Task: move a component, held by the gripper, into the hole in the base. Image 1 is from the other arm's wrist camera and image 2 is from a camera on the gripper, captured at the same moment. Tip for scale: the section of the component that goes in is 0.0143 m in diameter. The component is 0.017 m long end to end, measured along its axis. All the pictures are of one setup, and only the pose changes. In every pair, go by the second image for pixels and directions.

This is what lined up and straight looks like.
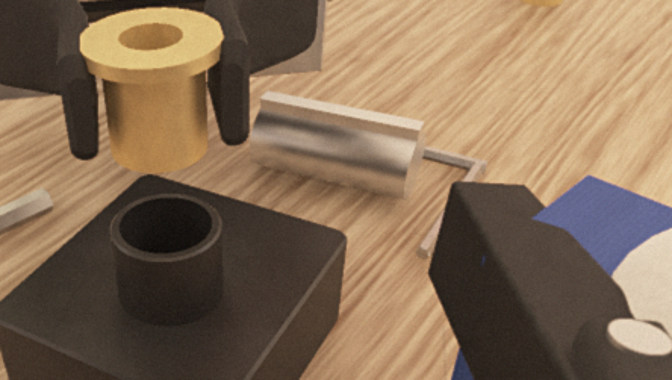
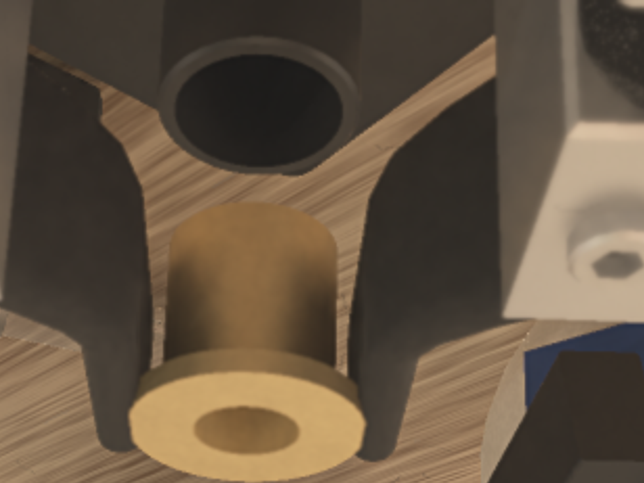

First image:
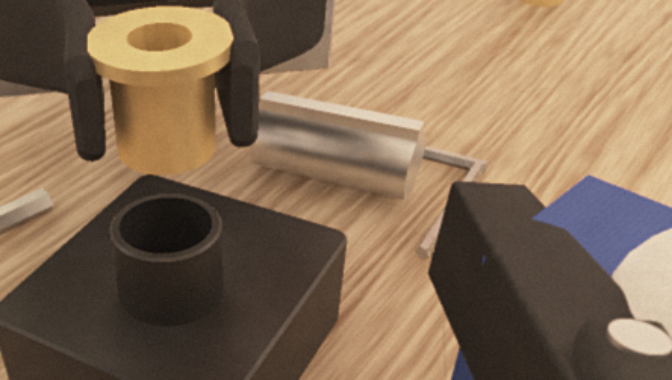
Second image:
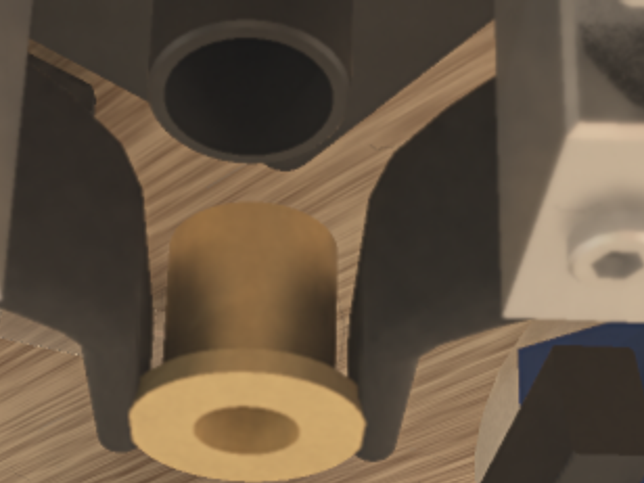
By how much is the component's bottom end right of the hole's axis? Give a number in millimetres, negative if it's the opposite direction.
1.0
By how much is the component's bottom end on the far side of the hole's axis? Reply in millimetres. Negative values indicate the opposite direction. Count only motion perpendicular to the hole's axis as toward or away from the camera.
1.3
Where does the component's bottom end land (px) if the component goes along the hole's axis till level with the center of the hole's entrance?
(259, 110)
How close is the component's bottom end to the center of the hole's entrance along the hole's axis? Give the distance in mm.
14.7 mm

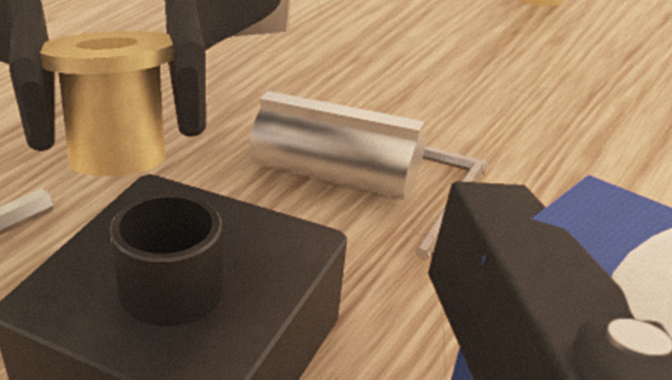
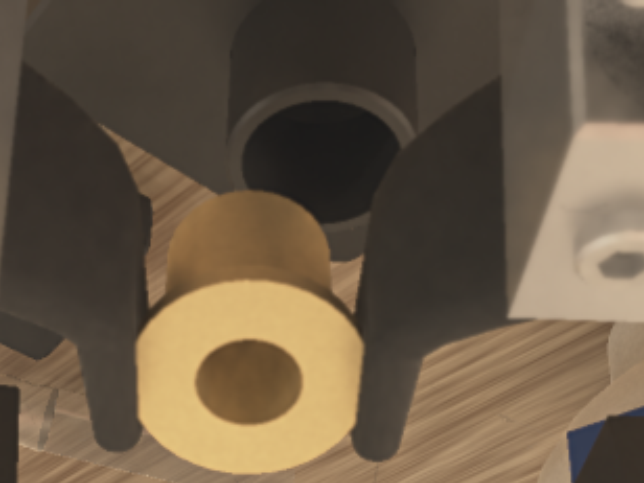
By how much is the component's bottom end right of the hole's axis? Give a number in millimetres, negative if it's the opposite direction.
-6.4
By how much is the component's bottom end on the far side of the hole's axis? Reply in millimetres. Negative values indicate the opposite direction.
-0.4
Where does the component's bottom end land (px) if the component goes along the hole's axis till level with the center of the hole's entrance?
(252, 161)
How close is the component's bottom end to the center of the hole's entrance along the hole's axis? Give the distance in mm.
12.5 mm

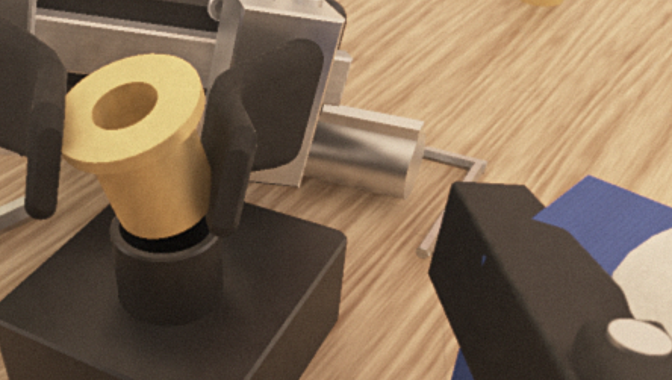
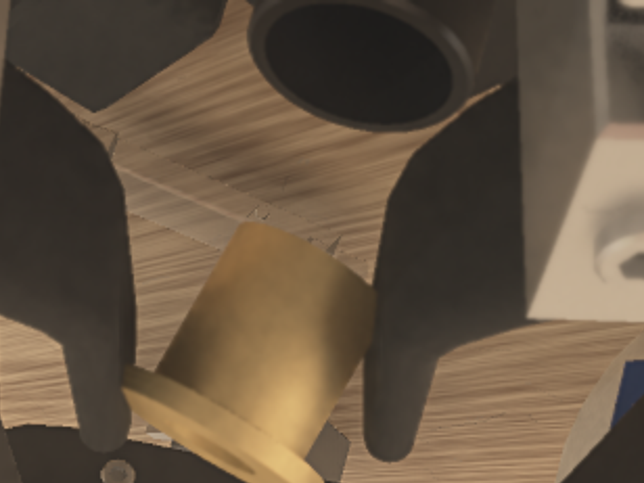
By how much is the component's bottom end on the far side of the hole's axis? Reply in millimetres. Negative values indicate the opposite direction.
10.4
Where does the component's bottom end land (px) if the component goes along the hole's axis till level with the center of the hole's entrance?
(349, 141)
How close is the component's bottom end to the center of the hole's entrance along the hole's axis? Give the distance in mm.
12.2 mm

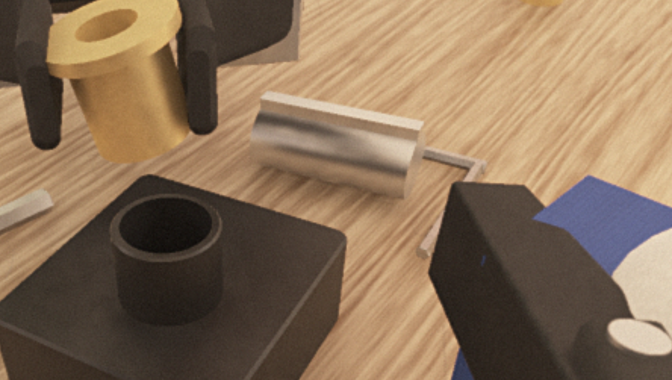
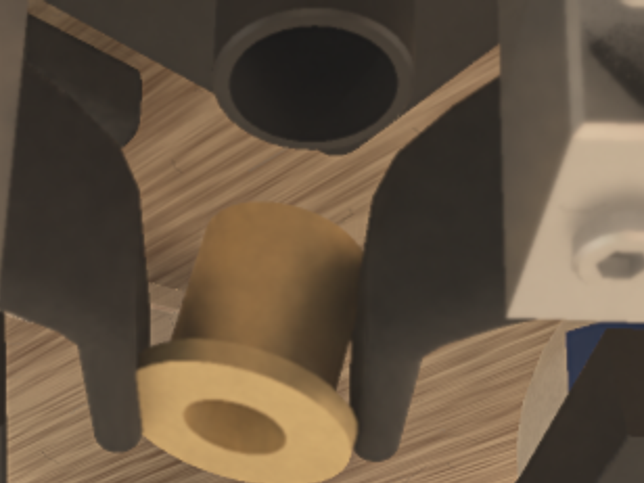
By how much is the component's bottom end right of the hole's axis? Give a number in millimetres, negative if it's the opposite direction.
-2.0
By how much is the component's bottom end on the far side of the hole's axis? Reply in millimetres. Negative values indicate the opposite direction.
0.6
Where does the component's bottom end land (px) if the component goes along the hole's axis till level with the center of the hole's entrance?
(290, 91)
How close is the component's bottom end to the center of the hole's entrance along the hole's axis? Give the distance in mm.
16.9 mm
